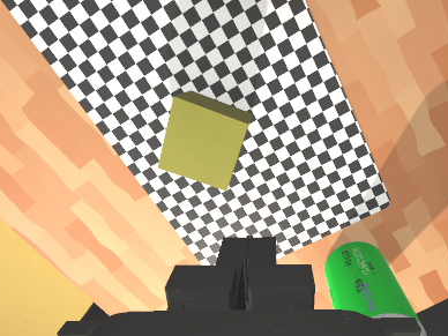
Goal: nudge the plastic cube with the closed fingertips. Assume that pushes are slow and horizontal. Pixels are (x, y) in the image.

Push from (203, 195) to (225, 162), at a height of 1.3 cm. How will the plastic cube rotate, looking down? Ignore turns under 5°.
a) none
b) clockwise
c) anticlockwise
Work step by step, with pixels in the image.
In the image, it goes mostly up.
The center of mass is at (208, 139). Projected to the push's height, it's at (211, 135).
The push's line passes right of the center of mass.
Pushing up, right of the center of mass, turns it counterclockwise.
Answer: c
